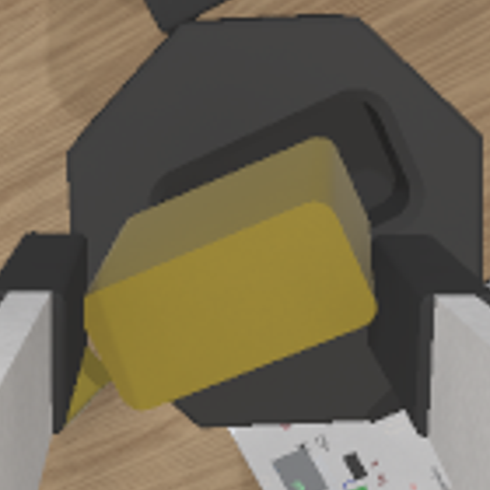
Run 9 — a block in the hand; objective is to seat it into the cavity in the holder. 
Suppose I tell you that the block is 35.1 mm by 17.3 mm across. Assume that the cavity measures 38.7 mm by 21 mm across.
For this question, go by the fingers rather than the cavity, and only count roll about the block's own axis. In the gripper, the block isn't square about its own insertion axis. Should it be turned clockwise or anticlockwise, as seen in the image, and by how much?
clockwise, 26°
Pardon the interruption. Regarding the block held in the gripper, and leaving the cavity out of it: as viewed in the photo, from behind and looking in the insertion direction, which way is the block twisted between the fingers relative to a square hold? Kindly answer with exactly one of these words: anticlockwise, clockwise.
anticlockwise
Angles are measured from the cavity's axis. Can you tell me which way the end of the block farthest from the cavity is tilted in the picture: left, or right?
Left
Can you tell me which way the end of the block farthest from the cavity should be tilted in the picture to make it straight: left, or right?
Right
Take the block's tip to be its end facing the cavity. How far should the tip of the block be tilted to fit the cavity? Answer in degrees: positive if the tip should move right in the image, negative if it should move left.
-7°
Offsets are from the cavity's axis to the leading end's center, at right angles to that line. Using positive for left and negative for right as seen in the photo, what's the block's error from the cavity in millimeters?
+8 mm
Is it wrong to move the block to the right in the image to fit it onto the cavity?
No
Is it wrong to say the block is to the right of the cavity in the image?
Yes
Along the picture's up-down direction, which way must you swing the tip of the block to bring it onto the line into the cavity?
Downward
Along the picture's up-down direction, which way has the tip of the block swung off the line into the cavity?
Upward
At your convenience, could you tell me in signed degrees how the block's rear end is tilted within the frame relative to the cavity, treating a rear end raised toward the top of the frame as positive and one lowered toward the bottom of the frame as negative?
-7°
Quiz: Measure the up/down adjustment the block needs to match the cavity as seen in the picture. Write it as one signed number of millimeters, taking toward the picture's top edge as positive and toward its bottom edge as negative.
+2 mm
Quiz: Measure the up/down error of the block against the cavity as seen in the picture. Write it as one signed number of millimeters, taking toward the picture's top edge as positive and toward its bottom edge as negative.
-2 mm
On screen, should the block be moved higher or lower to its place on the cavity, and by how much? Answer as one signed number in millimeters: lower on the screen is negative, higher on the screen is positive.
+2 mm
